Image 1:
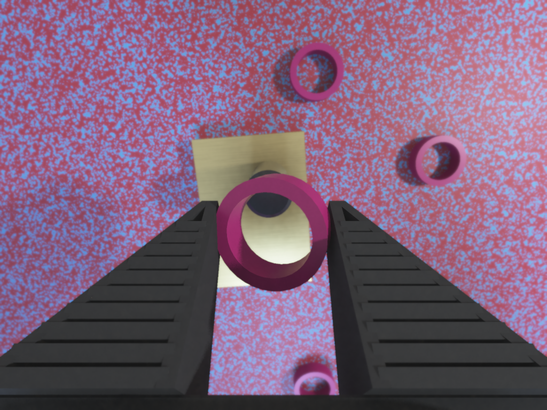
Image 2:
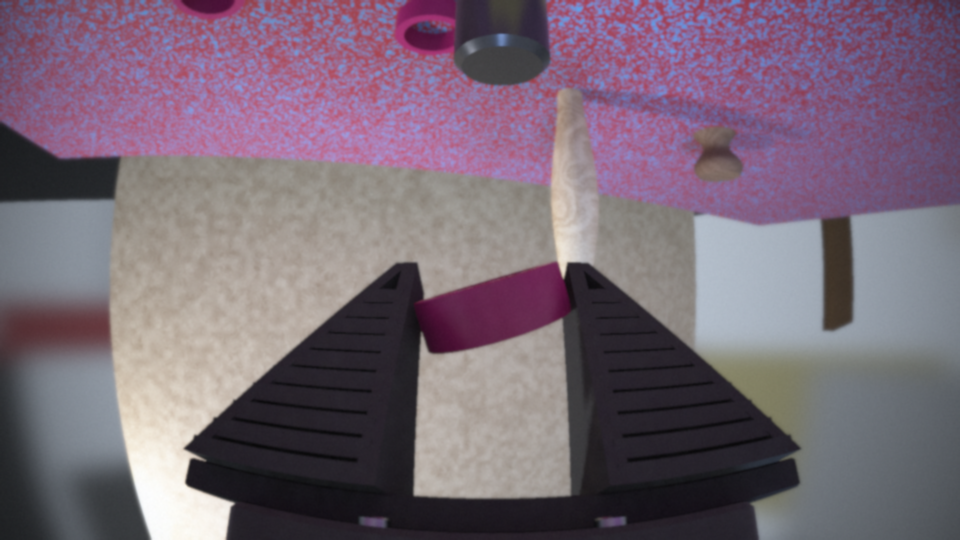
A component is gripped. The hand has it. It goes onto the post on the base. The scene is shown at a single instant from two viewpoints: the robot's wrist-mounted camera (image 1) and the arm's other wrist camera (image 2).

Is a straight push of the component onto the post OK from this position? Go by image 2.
No. Swing the component's rear end 16.4° left, pivoting on its leading end. Move the component 3.9 mm right. Then slide it straight on.
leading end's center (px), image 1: (278, 226)
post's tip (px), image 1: (268, 195)
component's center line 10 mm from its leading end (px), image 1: (268, 235)
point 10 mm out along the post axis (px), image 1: (268, 199)
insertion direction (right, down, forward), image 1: [0.00, -0.23, 0.97]
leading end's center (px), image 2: (485, 281)
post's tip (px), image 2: (502, 67)
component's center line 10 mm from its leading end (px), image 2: (498, 325)
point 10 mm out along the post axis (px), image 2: (502, 103)
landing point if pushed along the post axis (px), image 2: (486, 68)
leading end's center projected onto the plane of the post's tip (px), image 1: (276, 194)
